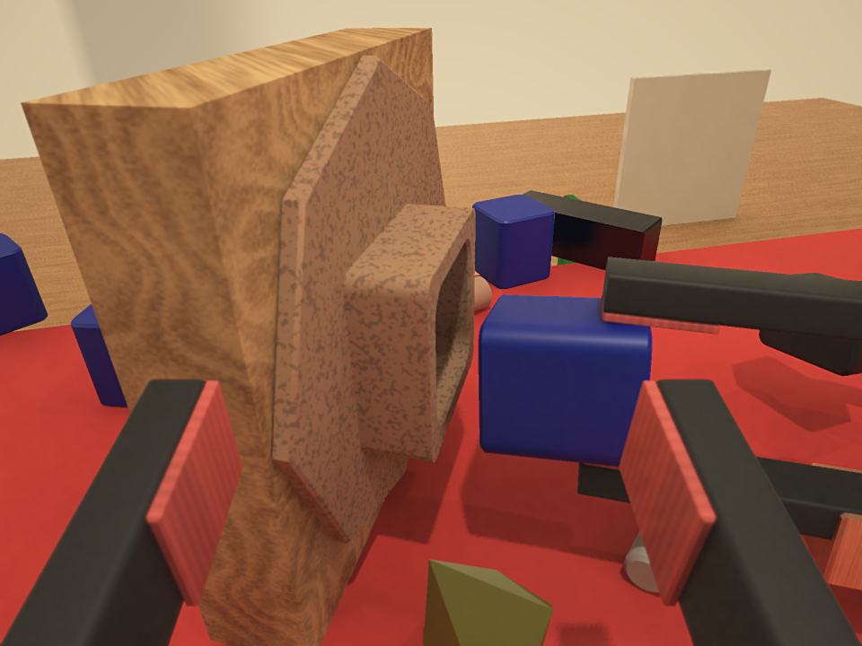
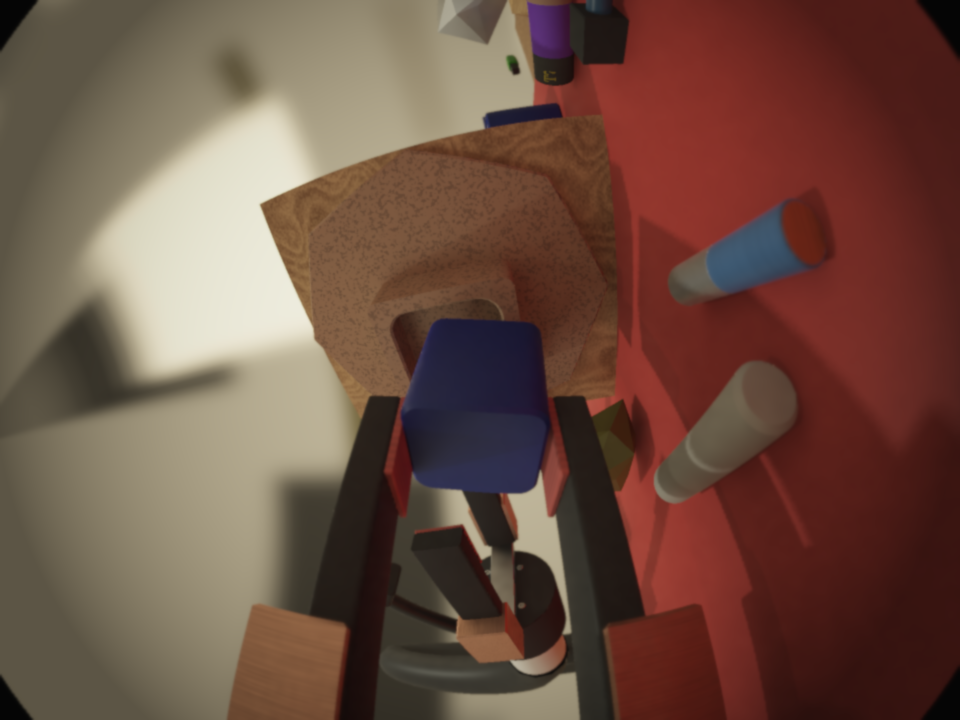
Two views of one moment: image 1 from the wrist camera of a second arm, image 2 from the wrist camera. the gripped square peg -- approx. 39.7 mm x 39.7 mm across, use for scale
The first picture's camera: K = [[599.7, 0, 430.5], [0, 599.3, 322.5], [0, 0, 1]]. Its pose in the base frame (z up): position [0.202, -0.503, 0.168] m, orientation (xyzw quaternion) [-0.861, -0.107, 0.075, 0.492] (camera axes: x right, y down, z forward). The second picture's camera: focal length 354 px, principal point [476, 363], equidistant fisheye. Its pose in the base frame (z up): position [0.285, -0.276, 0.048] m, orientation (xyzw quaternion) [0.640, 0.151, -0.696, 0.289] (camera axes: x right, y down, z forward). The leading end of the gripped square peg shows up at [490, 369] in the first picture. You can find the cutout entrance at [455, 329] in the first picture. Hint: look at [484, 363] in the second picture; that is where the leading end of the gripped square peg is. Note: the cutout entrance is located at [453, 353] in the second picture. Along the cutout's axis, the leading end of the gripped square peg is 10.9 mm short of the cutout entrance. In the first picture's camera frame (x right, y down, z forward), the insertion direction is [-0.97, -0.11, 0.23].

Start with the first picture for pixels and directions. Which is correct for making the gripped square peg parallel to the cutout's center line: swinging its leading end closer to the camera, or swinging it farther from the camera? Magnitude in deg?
2° closer
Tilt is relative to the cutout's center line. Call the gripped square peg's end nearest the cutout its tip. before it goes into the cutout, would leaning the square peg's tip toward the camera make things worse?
no
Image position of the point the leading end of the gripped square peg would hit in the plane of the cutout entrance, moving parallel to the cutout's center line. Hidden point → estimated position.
[455, 365]
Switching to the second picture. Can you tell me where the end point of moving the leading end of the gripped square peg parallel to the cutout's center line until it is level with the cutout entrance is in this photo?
[484, 347]
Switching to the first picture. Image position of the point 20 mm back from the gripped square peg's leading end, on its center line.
[558, 374]
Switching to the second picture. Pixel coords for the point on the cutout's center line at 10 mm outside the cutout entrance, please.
[452, 368]
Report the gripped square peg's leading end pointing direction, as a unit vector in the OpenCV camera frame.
[0.09, -0.61, 0.79]
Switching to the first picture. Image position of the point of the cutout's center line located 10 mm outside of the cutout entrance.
[488, 333]
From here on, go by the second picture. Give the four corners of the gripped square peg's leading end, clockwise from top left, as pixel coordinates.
[432, 318], [539, 323], [529, 402], [439, 397]
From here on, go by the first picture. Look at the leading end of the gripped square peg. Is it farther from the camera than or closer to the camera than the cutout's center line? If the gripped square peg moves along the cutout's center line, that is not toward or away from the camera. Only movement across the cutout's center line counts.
Farther
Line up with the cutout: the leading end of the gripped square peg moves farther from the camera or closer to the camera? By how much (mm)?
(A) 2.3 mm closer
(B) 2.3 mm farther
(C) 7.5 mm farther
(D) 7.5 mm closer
D
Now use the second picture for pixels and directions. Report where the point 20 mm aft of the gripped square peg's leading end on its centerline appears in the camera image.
[480, 400]
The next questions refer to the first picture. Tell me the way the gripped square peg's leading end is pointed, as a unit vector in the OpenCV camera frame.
[-0.96, -0.05, 0.27]
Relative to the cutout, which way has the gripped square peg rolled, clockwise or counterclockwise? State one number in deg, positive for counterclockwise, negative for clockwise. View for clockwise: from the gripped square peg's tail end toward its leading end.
-12
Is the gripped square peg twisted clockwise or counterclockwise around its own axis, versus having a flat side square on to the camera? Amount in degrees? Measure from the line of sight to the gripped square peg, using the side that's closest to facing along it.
23° counterclockwise
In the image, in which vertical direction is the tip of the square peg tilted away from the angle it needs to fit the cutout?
Down
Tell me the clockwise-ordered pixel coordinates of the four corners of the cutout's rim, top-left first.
[470, 233], [469, 351], [438, 433], [435, 298]
